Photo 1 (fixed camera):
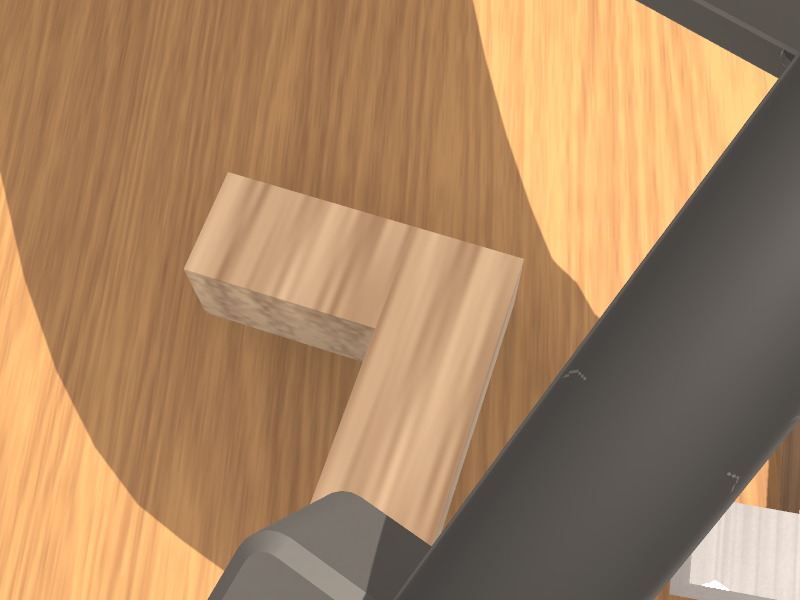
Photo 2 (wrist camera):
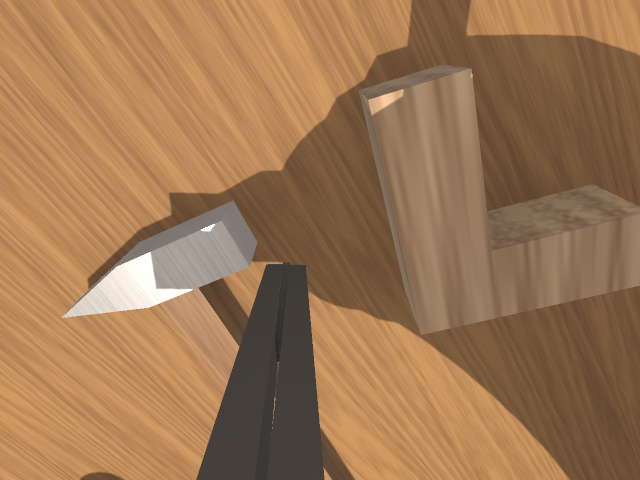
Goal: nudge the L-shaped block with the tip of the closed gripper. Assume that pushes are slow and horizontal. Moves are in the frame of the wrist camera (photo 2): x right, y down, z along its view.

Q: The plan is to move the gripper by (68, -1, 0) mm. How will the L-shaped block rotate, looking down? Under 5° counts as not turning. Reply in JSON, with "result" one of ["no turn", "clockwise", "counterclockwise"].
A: {"result": "counterclockwise"}

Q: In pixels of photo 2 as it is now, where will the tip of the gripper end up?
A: (465, 271)

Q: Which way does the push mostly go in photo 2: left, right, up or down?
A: right
